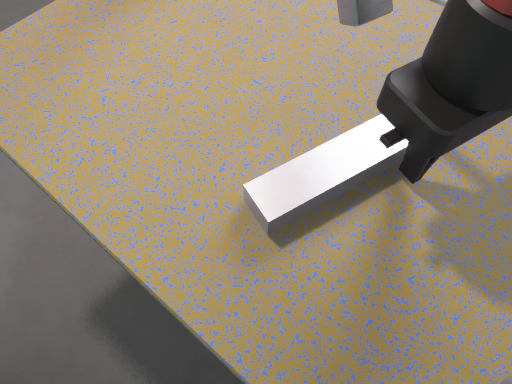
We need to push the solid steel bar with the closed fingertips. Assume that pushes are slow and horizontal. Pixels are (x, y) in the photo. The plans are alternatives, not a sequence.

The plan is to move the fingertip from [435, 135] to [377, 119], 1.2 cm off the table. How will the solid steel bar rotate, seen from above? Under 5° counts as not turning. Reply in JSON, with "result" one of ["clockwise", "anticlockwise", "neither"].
{"result": "anticlockwise"}

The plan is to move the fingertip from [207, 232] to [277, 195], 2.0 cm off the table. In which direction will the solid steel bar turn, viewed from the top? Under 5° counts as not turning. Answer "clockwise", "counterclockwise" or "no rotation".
no rotation

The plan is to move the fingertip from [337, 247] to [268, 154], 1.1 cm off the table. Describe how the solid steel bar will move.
It slides, and turns clockwise by about 40° (seen from above).

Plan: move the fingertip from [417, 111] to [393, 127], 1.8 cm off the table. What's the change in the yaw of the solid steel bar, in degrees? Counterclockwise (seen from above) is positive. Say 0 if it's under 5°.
0

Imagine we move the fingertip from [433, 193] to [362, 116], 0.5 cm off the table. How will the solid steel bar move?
It slides, and turns counterclockwise by about 35° (seen from above).

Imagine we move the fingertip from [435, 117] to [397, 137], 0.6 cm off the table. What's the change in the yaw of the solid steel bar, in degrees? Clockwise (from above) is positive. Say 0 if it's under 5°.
0

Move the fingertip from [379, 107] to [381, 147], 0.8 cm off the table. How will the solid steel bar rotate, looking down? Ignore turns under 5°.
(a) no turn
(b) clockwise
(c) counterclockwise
b

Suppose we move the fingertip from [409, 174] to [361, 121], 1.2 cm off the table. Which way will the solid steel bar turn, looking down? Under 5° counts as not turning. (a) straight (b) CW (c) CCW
c

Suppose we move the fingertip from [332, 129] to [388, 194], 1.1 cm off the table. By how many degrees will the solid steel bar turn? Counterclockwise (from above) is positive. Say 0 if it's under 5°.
-44

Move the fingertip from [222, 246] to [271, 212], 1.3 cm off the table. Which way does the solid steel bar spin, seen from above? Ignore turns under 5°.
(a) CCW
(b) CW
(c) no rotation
c
